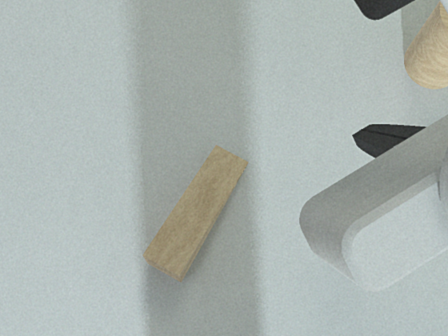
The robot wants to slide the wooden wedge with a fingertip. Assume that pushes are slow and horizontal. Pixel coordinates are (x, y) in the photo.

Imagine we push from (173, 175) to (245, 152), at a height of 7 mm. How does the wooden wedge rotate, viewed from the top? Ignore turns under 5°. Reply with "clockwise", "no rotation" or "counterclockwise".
clockwise
